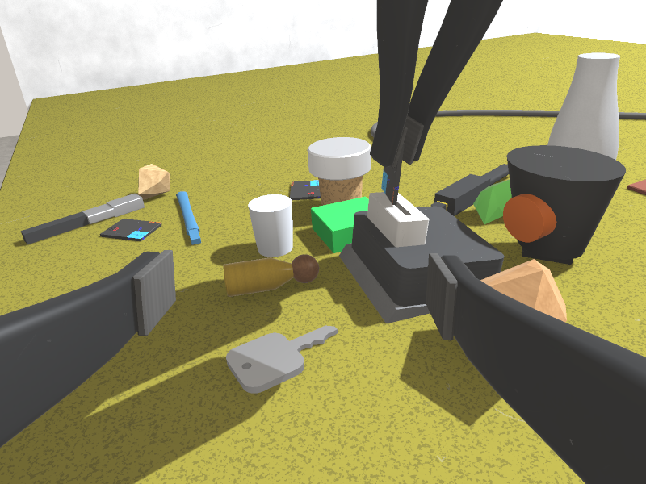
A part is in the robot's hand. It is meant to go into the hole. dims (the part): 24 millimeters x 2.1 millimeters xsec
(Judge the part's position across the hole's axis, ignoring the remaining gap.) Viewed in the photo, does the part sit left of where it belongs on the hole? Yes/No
Yes
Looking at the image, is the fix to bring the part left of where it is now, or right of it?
The fix is to bring it right.
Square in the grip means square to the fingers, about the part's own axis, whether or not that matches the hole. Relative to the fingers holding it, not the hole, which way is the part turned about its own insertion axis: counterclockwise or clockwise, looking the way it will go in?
Clockwise
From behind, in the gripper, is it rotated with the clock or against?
with
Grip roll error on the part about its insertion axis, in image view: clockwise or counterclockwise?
clockwise
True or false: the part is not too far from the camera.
False
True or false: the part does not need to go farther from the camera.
True
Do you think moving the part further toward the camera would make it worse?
No
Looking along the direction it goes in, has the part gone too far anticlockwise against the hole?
No
